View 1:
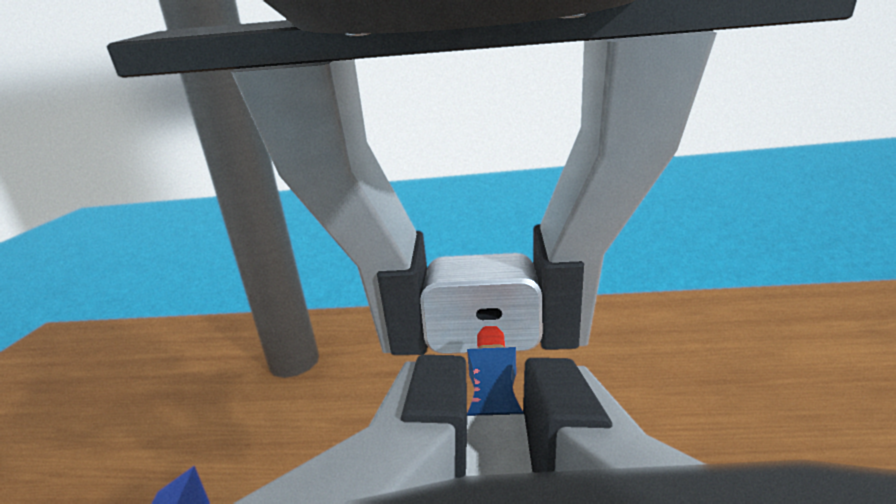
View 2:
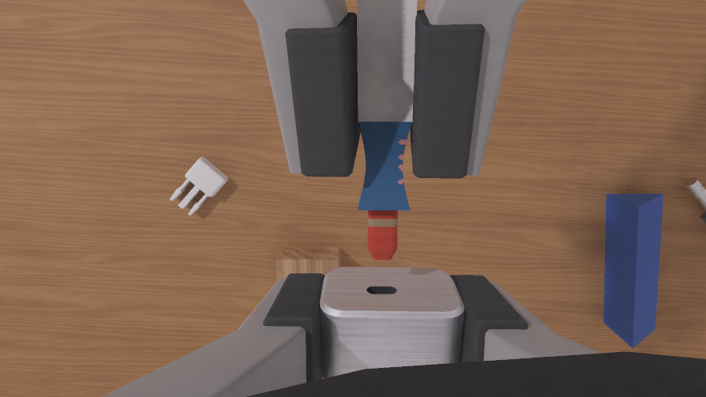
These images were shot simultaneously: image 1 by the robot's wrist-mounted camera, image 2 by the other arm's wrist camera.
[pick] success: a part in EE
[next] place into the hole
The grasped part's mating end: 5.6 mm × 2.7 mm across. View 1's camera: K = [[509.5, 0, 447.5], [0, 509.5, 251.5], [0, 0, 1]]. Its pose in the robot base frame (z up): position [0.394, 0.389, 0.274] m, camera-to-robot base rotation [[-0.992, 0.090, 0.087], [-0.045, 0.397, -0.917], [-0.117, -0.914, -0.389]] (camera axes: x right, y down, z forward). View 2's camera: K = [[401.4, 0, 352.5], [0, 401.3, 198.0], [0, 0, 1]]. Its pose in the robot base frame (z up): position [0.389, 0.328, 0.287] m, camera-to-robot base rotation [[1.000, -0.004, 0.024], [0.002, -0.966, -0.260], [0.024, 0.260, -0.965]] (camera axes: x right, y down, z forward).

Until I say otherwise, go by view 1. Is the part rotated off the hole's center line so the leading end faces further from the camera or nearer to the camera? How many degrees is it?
11° nearer

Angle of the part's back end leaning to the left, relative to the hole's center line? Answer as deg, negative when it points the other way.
0

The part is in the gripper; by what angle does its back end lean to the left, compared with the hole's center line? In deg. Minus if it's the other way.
0

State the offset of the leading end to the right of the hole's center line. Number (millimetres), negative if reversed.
0.1

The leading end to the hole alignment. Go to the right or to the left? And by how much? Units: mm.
0.1 mm left

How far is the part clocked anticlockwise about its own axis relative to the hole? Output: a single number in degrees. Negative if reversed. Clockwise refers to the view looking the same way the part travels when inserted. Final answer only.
0
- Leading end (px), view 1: (490, 329)
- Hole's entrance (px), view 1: (489, 314)
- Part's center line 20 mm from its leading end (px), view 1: (494, 403)
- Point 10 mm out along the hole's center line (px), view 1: (490, 337)
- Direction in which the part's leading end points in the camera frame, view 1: [0.03, -0.53, 0.85]
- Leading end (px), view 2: (382, 258)
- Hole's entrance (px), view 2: (381, 290)
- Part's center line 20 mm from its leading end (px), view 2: (383, 151)
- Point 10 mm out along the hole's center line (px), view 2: (383, 242)
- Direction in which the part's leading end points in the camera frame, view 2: [0.00, 0.99, 0.12]
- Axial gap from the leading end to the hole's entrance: 6.7 mm
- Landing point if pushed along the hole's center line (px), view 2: (381, 290)
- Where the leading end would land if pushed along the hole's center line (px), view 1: (489, 313)
